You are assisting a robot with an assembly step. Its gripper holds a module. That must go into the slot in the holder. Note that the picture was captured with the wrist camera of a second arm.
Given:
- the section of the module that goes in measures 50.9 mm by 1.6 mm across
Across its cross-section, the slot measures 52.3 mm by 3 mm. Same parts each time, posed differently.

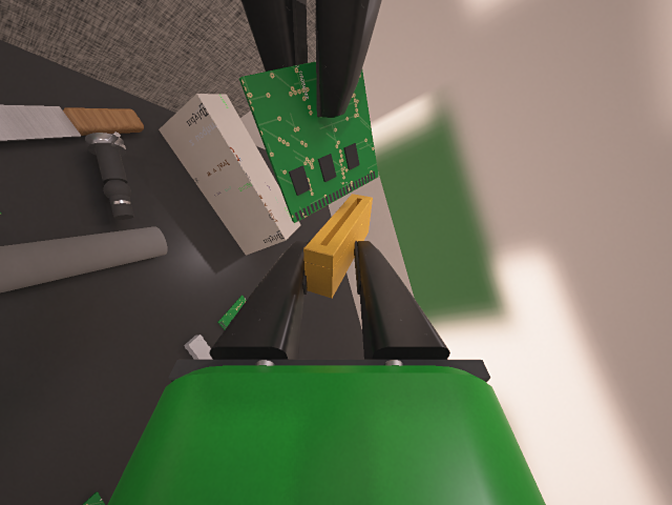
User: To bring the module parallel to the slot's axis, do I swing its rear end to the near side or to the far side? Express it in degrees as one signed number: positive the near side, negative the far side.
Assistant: 2
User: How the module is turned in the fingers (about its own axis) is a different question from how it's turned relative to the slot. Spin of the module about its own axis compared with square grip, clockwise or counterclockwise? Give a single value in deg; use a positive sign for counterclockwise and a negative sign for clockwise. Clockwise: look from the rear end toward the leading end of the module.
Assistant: -28
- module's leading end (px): (339, 197)
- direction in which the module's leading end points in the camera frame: [0.24, 0.82, 0.52]

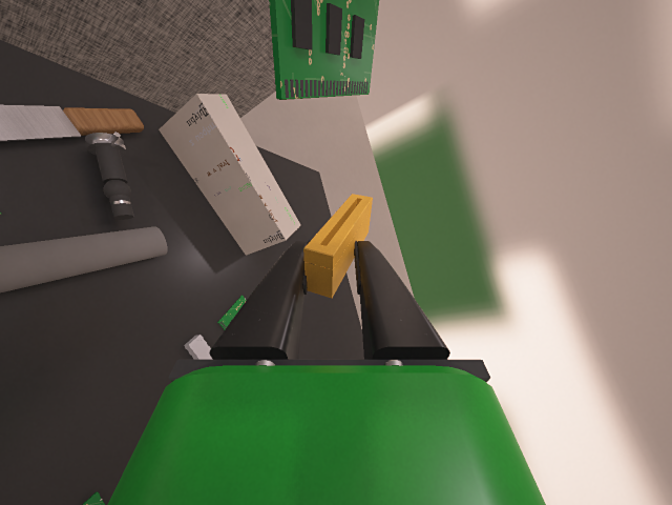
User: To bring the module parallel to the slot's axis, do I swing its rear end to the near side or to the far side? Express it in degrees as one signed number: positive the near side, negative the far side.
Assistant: 0
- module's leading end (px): (333, 96)
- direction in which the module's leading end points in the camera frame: [-0.05, 0.81, 0.58]

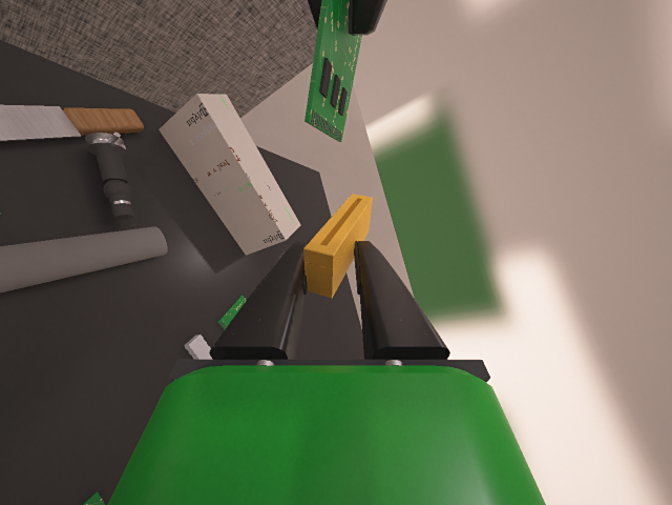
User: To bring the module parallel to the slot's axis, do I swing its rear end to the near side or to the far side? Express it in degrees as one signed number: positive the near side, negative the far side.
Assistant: 16
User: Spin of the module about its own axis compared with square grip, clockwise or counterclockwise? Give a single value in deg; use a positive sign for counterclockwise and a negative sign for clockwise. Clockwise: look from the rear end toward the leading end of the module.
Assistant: 1
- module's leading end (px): (327, 134)
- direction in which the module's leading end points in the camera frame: [-0.20, 0.92, 0.33]

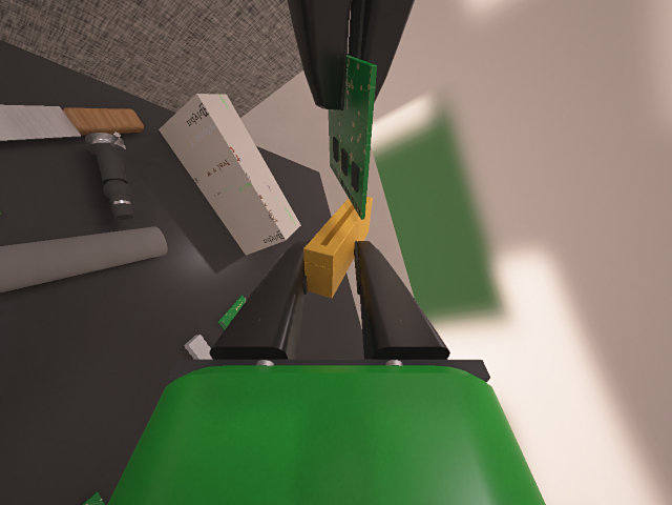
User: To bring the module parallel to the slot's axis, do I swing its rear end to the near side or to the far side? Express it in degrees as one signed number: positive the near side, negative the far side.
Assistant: -8
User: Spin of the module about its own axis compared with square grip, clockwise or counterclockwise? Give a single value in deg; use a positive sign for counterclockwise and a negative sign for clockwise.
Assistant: -10
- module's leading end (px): (344, 189)
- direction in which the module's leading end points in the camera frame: [0.02, 0.72, 0.69]

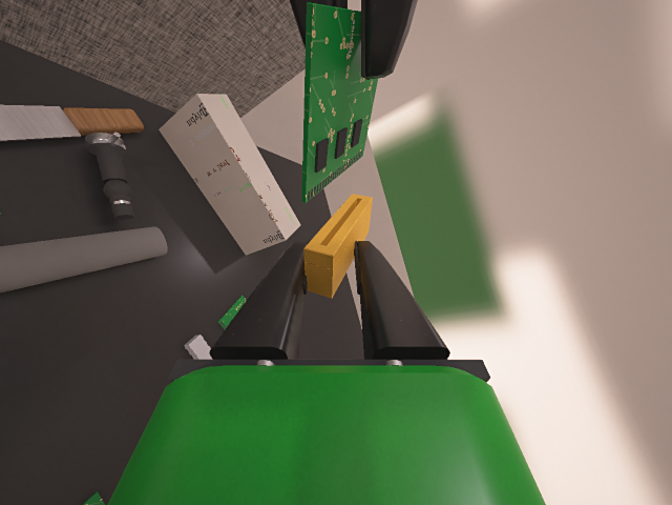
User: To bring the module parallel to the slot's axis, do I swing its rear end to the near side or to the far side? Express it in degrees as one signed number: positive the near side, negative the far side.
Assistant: -9
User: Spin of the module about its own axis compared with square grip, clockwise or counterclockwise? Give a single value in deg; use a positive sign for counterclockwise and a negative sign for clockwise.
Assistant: -10
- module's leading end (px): (337, 175)
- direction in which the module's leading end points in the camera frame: [-0.12, 0.71, 0.70]

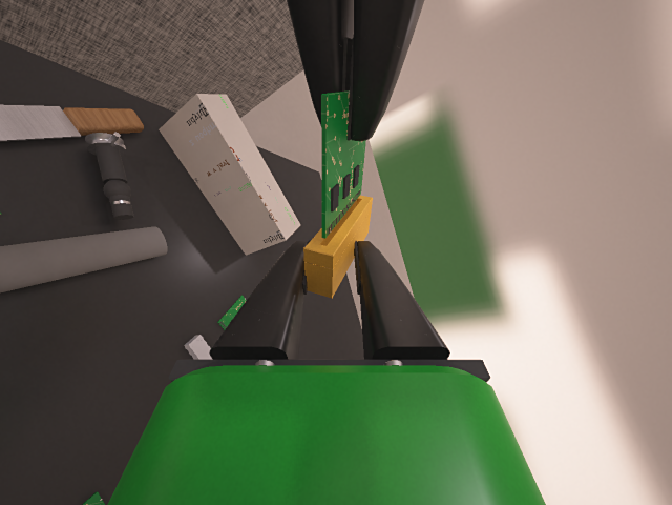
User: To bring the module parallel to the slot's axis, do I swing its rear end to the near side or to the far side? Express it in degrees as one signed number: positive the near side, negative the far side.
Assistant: 0
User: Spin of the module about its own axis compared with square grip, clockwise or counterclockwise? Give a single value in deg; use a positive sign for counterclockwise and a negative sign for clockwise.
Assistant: 0
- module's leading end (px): (344, 212)
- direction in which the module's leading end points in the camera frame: [-0.03, 0.81, 0.58]

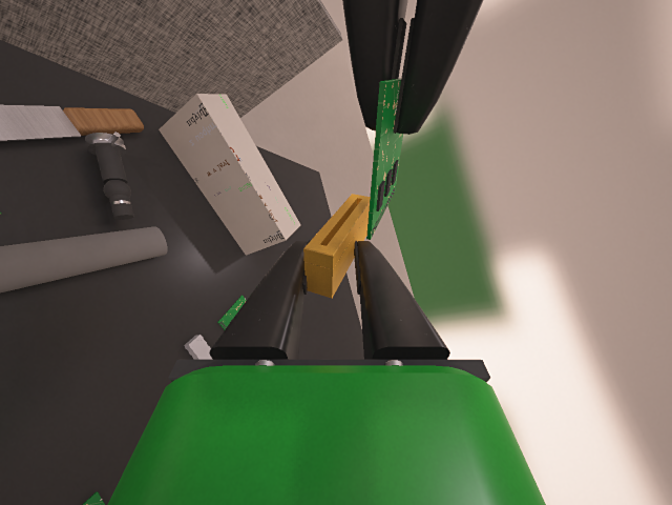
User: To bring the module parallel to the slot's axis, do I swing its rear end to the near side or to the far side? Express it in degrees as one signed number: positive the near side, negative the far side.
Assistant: -1
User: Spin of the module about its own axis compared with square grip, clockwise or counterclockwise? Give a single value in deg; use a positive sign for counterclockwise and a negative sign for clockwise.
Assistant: 0
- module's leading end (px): (383, 211)
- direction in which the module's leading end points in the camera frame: [0.00, 0.81, 0.59]

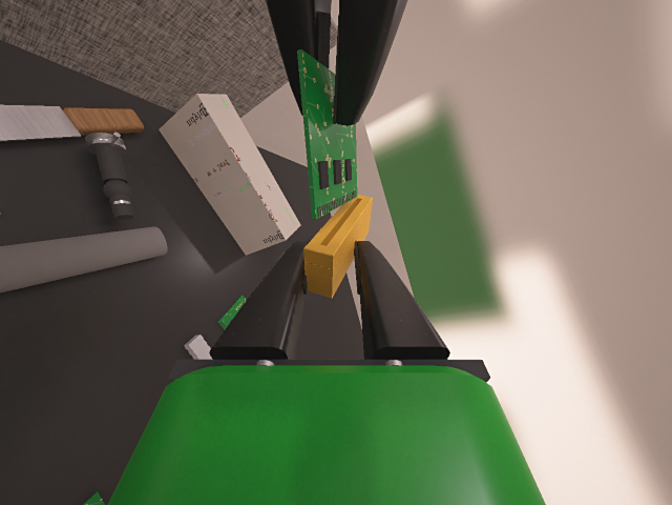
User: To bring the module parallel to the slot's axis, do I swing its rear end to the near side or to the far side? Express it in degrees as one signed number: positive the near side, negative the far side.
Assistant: 15
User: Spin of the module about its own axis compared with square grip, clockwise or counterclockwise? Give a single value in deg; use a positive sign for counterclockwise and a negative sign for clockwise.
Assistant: -2
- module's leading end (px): (339, 206)
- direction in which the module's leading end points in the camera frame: [0.05, 0.93, 0.36]
